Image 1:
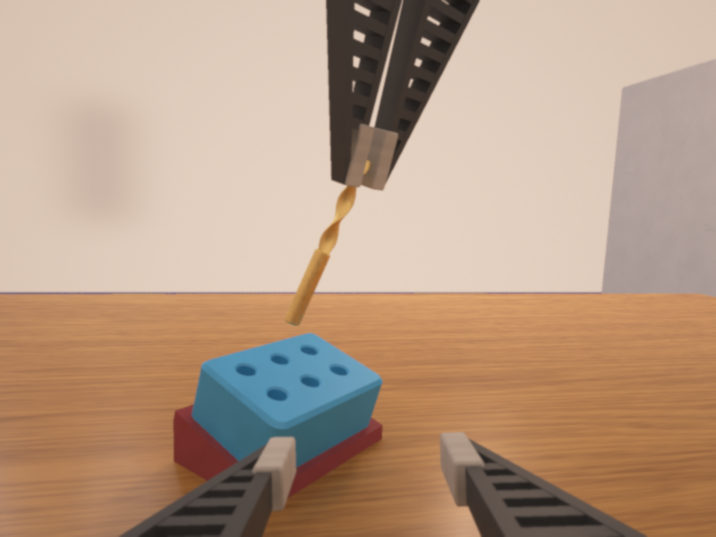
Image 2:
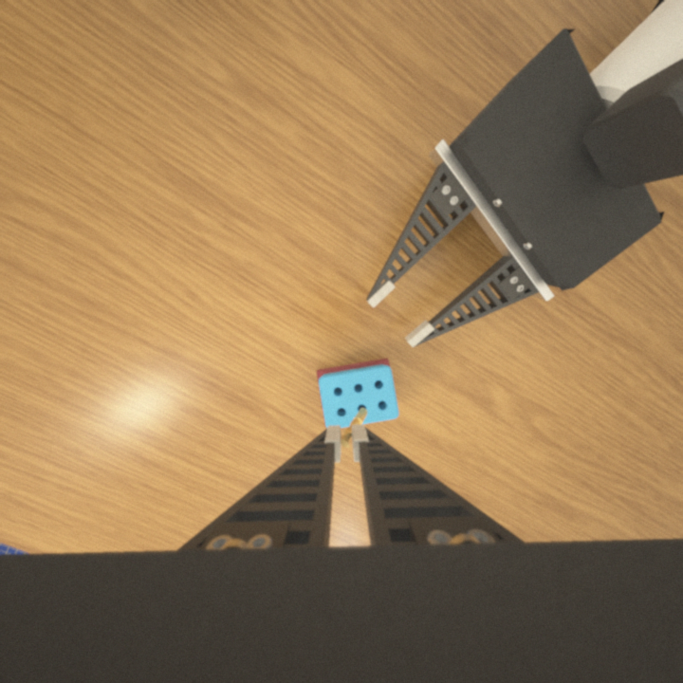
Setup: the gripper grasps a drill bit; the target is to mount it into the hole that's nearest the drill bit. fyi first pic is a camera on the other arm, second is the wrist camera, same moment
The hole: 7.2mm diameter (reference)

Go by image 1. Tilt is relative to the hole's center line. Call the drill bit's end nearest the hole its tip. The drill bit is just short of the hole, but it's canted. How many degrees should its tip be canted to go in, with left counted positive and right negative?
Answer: -10°

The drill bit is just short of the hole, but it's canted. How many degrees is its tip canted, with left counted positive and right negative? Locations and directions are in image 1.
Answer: +10°

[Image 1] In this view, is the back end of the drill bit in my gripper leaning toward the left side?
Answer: No

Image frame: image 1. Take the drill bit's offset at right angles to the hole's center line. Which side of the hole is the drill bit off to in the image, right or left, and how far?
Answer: Right, 0.9 mm

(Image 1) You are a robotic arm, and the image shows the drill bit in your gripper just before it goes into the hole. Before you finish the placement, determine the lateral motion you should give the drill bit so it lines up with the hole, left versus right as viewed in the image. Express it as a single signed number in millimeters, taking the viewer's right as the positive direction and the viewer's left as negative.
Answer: -0.9 mm

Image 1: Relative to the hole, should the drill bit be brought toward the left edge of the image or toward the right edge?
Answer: It should be brought toward the left edge.

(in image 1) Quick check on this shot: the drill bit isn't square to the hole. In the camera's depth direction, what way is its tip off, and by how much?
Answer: Toward the camera, 8°

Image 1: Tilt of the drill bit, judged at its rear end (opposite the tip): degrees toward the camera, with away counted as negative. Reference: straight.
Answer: -8°
